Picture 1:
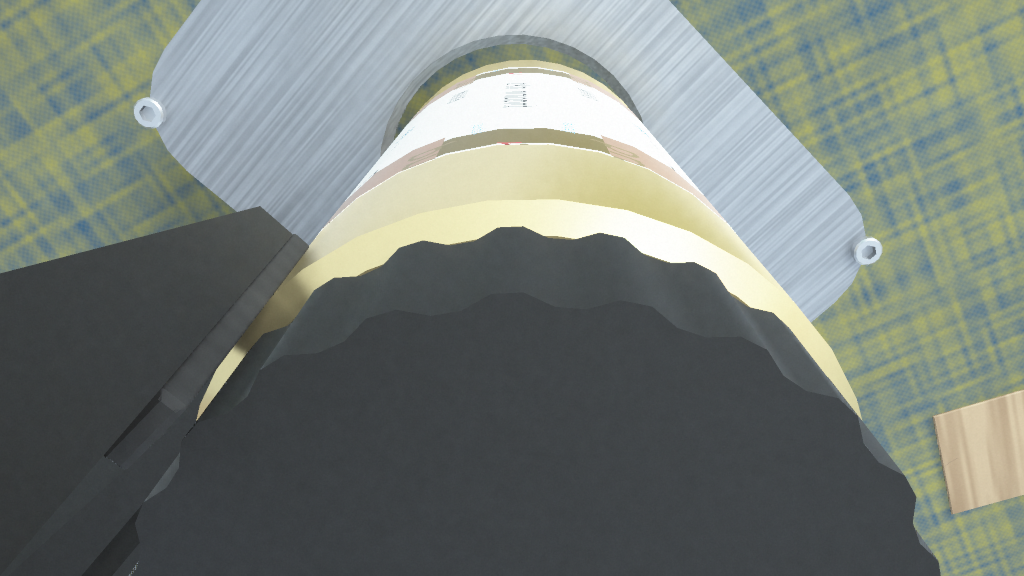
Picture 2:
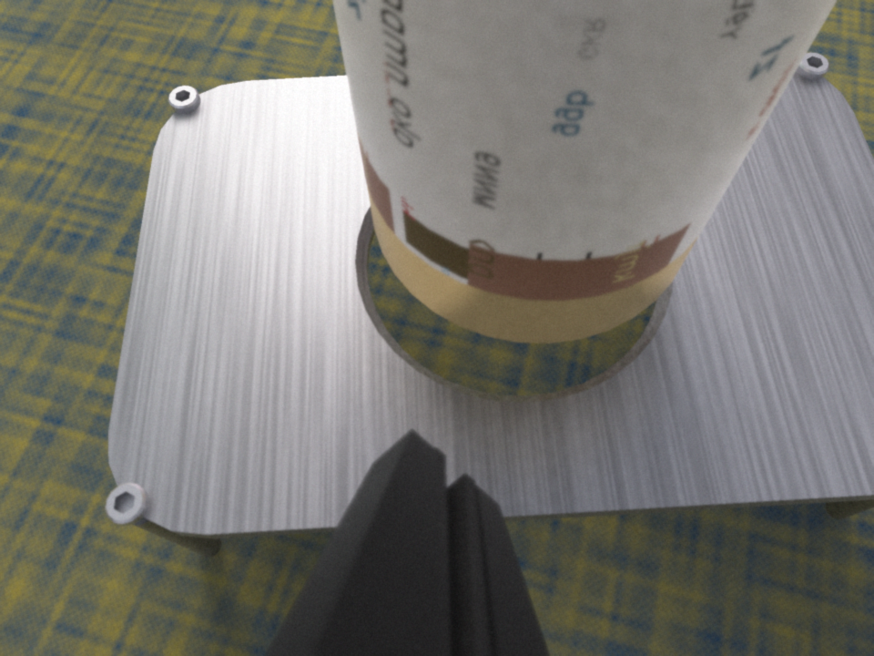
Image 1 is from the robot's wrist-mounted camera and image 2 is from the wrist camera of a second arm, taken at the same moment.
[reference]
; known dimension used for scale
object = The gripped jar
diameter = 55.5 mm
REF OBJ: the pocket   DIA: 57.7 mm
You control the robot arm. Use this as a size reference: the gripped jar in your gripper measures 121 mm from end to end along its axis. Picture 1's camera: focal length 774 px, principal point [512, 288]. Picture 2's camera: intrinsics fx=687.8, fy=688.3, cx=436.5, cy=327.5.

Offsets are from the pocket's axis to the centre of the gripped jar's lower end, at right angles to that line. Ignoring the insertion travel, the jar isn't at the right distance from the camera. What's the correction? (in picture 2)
Bring it closer to the camera.
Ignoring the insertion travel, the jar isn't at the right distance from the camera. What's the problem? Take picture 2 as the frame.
It's too far from the camera.
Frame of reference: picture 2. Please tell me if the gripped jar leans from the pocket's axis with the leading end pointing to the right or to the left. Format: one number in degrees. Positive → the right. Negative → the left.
0
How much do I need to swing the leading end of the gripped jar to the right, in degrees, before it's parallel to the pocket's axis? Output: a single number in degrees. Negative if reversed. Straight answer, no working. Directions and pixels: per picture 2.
0
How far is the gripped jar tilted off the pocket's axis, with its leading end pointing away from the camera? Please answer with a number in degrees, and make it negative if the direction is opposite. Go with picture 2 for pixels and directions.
0
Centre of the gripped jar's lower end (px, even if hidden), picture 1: [524, 195]
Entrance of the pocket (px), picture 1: [515, 177]
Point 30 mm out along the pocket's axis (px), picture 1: [515, 213]
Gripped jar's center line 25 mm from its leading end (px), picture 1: [524, 231]
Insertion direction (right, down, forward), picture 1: [0.01, -0.36, 0.93]
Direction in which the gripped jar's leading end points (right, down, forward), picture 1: [0.01, -0.37, 0.93]
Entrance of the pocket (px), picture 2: [513, 253]
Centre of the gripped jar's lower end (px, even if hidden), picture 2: [529, 205]
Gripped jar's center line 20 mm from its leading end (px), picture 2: [543, 126]
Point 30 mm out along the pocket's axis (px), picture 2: [529, 149]
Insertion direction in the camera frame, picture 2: [0.02, 0.44, 0.90]
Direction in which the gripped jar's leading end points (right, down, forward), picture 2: [0.02, 0.43, 0.90]
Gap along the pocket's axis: 14 mm
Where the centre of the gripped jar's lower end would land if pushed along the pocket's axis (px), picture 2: [522, 248]
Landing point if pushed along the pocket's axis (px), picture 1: [523, 180]
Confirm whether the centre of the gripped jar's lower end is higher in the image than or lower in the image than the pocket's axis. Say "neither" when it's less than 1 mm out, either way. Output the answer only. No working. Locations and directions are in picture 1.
neither
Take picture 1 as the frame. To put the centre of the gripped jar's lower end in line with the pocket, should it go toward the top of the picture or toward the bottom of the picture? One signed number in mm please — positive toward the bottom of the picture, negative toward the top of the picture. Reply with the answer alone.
-1
